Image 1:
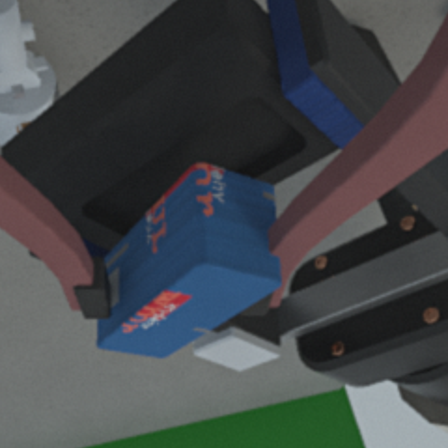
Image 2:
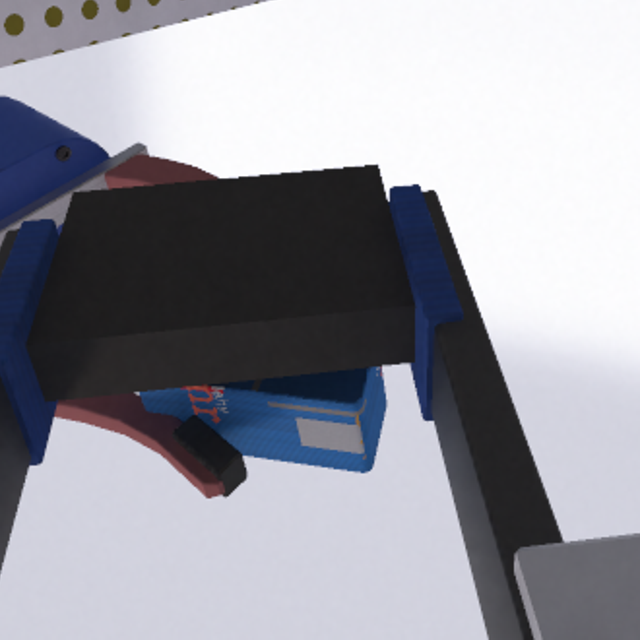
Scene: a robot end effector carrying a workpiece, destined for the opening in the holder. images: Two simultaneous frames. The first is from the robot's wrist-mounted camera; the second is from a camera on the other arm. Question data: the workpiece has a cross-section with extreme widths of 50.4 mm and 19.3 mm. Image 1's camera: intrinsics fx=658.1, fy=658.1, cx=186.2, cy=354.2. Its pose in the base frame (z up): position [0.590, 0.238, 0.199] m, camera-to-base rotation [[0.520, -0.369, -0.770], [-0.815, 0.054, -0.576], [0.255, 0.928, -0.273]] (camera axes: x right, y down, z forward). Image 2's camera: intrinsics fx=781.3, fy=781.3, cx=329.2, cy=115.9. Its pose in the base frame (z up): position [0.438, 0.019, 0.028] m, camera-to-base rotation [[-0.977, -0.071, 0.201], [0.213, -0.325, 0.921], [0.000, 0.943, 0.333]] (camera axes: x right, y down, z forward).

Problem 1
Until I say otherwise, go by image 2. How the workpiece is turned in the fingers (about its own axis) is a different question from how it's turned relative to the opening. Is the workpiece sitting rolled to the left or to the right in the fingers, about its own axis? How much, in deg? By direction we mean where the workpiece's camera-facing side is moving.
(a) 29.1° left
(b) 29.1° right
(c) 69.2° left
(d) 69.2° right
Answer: b
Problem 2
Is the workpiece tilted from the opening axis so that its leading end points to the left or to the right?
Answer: Left
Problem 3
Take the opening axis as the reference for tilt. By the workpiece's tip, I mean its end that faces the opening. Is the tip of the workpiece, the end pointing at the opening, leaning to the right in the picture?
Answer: No
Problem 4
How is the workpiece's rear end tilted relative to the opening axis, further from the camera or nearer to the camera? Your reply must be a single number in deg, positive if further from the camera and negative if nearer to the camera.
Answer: -1.6
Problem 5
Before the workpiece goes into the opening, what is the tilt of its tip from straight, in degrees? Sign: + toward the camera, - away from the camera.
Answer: -1.6°
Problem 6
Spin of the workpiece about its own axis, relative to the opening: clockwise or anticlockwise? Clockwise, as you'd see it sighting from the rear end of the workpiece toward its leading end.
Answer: Anticlockwise
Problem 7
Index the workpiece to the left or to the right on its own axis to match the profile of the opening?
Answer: Right
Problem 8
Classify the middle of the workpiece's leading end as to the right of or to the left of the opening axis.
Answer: Right
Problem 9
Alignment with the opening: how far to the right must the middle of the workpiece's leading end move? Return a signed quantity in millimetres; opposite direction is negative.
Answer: -5
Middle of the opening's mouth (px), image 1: (187, 179)
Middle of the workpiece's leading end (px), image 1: (177, 230)
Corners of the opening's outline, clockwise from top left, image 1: (74, 211), (253, 90), (313, 145), (139, 244)
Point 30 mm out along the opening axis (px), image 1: (199, 294)
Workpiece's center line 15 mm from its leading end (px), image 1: (178, 290)
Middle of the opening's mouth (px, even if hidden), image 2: (226, 316)
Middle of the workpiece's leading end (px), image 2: (254, 353)
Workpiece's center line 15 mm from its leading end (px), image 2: (266, 400)
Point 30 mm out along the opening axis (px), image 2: (241, 412)
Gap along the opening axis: 11 mm
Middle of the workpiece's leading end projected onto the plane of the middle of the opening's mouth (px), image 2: (249, 314)
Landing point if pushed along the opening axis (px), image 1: (173, 189)
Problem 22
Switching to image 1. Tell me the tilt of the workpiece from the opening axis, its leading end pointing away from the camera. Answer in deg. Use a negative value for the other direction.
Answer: -3.9
